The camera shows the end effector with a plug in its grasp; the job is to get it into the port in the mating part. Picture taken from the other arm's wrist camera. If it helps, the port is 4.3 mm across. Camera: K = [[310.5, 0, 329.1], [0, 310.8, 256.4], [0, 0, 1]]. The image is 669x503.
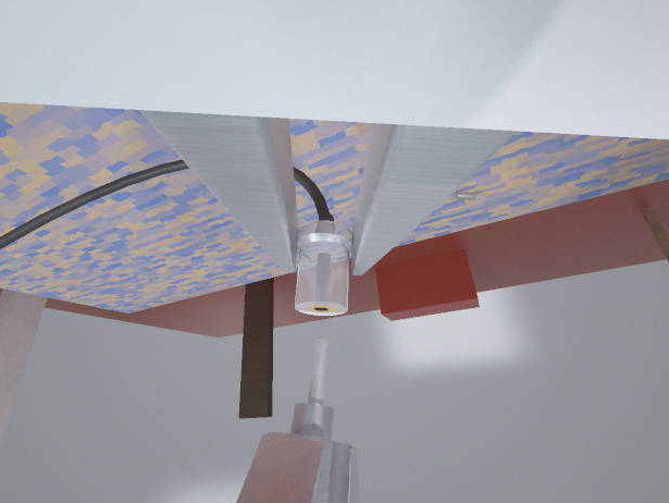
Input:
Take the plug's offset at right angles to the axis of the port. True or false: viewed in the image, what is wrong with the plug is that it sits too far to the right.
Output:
True
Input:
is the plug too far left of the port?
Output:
no
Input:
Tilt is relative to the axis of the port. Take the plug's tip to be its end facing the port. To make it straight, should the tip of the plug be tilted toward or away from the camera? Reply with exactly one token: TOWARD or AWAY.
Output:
TOWARD
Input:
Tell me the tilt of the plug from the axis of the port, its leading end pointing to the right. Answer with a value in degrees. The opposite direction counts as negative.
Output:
5
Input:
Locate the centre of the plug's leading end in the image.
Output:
(323, 338)
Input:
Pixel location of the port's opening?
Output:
(321, 309)
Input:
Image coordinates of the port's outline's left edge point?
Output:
(314, 308)
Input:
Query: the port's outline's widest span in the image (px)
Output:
14
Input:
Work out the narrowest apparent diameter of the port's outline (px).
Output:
4
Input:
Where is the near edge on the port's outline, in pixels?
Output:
(321, 307)
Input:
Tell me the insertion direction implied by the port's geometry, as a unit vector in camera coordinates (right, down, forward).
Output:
[0.04, -0.91, 0.42]
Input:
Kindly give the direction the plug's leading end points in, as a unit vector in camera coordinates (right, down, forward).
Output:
[0.12, -0.83, 0.55]
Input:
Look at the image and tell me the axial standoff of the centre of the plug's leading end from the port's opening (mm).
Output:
8.9
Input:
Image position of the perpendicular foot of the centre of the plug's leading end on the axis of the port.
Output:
(319, 339)
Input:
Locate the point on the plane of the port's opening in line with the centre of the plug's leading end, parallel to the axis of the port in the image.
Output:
(325, 308)
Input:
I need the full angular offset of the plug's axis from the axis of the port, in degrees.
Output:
10
